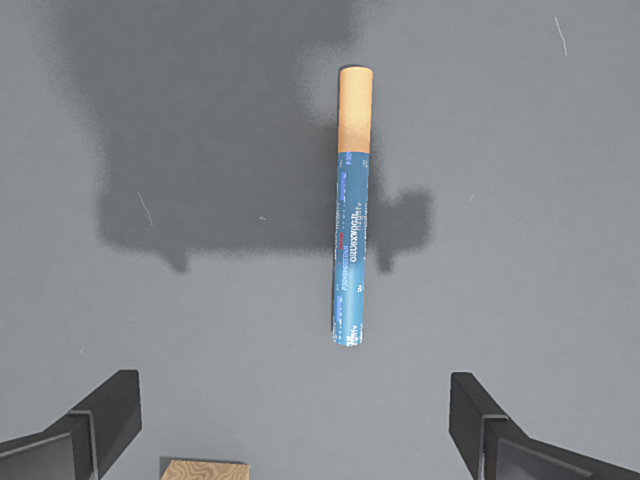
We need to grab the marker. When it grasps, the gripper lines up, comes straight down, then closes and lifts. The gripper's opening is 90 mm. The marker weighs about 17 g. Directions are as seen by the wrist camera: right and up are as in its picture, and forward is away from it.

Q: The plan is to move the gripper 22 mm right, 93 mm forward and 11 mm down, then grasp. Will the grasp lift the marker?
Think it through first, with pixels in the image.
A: Open fingertips: [264, 343] and [426, 344]
Their height above the table: 7 mm
Way in: clear.
The fingers overlap it by 10 mm from their tips.
Width at the pads: 15 mm
Once gripped, the pads press on it head-on.
Weight: about 17 g
Center of mass: [351, 211], 69 mm horizontally from the middle of where it's gripped
The pads can hold that.
Answer: Yes.

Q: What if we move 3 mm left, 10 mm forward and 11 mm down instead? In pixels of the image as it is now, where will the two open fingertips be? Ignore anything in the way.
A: [148, 421] and [430, 425]

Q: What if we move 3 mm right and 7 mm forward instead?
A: [162, 389] and [451, 392]

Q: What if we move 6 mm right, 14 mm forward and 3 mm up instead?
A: [181, 371] and [453, 373]

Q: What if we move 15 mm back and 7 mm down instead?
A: [110, 454] and [471, 458]
